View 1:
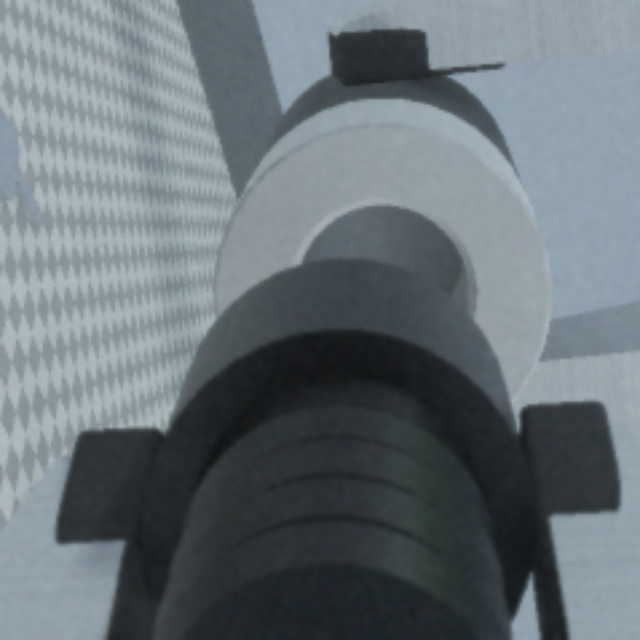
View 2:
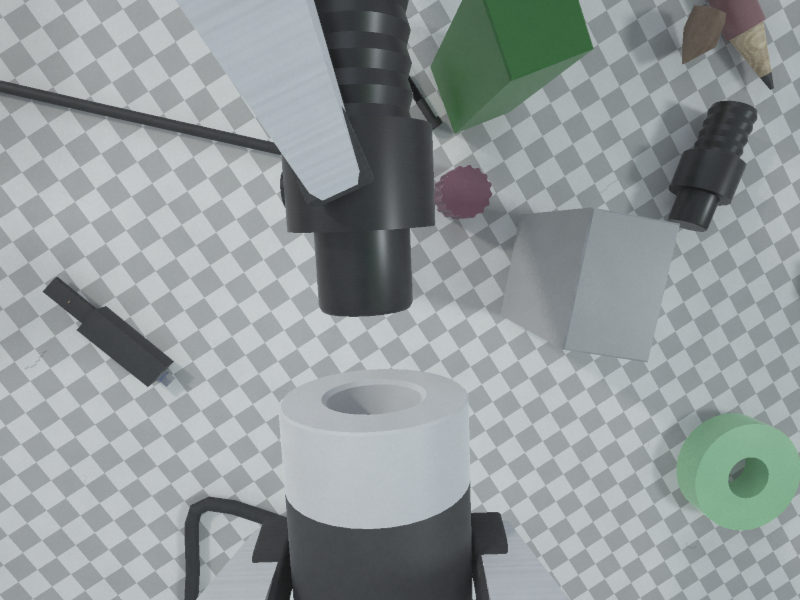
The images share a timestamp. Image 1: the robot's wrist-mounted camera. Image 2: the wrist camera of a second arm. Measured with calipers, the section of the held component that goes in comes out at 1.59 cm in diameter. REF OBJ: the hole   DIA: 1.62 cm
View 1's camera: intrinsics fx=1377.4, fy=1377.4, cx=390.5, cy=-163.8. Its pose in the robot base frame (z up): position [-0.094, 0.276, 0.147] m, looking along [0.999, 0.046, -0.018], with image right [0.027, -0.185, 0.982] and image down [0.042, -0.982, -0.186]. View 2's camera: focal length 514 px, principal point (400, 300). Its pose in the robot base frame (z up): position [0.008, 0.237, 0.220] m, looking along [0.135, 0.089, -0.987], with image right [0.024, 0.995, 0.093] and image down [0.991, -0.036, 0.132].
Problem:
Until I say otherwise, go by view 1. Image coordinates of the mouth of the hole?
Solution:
(382, 294)

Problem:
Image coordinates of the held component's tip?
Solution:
(348, 360)

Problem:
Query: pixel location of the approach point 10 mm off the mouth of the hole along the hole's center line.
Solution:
(380, 329)

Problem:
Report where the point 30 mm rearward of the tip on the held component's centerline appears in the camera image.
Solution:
(339, 535)

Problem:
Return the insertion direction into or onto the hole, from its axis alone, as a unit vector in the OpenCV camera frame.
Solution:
[0.01, 0.03, 1.00]

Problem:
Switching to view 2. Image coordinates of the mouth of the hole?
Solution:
(374, 395)

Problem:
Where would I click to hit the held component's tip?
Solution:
(366, 307)

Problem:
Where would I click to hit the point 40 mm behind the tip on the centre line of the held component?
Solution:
(352, 56)

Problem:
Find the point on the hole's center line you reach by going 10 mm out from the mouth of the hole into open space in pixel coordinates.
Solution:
(371, 337)

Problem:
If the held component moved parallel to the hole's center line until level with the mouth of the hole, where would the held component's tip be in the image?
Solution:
(370, 390)

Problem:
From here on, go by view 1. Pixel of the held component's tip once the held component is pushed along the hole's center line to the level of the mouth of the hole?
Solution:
(354, 305)

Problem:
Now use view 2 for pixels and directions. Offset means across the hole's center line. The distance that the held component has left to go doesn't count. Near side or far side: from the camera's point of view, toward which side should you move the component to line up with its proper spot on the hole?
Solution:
Near side

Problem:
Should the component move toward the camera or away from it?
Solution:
toward

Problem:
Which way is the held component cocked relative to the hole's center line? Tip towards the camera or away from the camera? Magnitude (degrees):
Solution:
away, 1 degree
